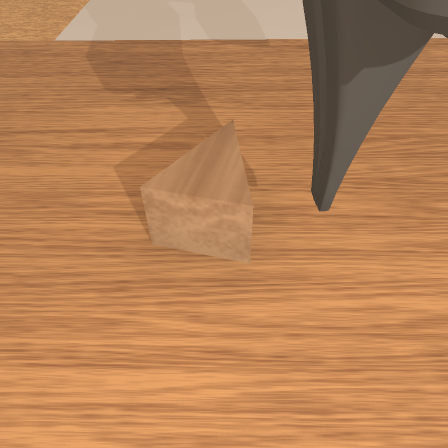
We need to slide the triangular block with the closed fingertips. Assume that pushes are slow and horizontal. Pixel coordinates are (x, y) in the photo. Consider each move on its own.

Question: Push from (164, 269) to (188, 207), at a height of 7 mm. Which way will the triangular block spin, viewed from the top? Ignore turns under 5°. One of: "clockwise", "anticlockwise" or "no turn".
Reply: clockwise

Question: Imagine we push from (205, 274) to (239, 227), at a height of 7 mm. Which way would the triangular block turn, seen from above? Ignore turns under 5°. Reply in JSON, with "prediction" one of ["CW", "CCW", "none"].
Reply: {"prediction": "CCW"}

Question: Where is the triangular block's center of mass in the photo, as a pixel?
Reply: (211, 196)
